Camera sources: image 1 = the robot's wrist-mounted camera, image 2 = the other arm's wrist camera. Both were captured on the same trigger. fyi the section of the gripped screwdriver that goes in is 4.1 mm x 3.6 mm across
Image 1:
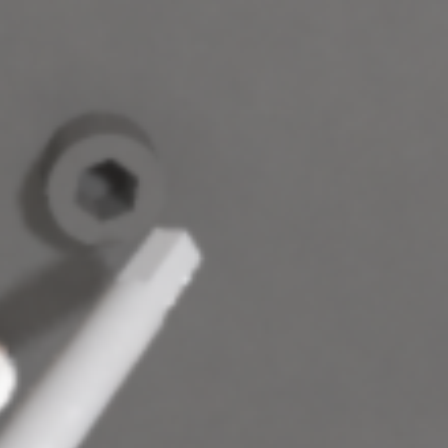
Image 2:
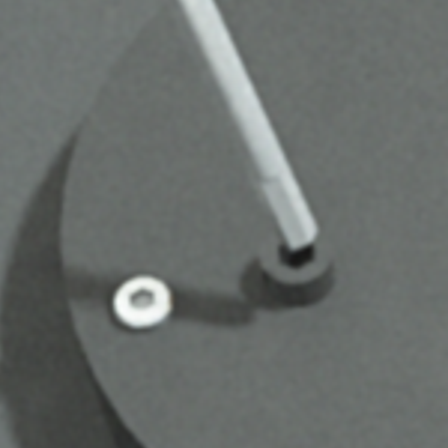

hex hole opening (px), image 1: (106, 190)
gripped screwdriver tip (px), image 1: (171, 254)
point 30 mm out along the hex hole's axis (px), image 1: (159, 356)
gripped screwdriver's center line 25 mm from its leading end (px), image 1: (64, 402)
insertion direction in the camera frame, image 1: [-0.02, -0.25, 0.97]
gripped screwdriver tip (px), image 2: (299, 237)
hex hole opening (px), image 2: (296, 253)
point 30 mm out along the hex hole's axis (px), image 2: (270, 83)
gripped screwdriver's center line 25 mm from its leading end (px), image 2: (213, 54)
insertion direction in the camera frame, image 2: [-0.07, 0.56, 0.82]
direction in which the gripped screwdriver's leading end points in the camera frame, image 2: [0.22, 0.73, 0.65]
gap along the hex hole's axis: 8.2 mm
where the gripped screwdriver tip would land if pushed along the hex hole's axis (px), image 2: (305, 280)
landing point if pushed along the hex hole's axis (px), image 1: (156, 212)

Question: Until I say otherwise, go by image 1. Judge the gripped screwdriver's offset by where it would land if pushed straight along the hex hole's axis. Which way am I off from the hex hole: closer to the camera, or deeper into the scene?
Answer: Deeper into the scene.

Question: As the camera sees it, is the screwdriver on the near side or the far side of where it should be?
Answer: the far side

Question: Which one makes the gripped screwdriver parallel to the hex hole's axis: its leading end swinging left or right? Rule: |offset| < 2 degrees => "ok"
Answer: left

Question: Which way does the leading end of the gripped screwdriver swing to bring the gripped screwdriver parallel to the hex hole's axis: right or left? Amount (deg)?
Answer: left, 20.9 degrees

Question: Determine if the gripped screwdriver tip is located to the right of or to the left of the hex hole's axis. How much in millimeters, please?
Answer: right, 2.8 mm

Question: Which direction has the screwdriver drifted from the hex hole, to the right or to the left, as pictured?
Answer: It has drifted to the right.

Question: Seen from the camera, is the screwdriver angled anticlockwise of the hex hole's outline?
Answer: No

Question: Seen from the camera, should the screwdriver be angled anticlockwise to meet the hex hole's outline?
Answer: Yes
